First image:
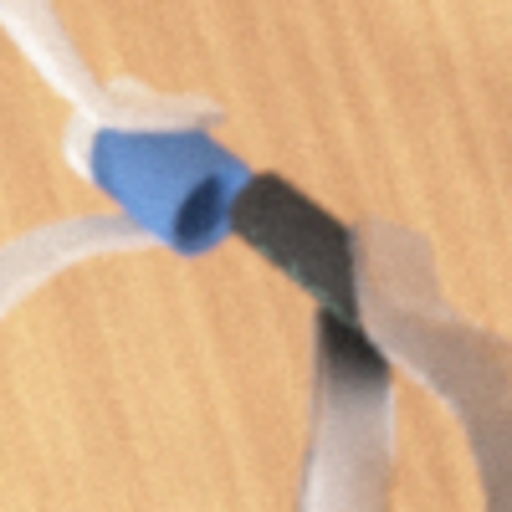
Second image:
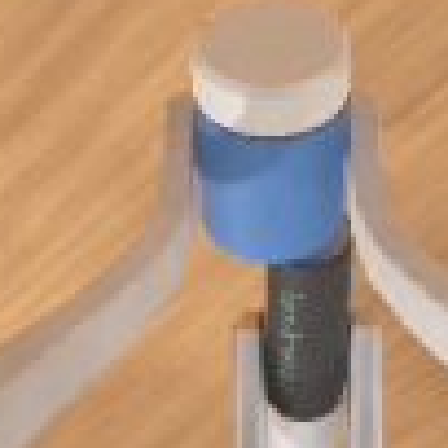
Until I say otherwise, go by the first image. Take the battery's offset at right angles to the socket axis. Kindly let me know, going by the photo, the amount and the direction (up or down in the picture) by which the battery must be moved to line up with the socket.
Down, 4.4 mm
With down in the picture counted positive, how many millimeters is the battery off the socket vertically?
-4.4 mm
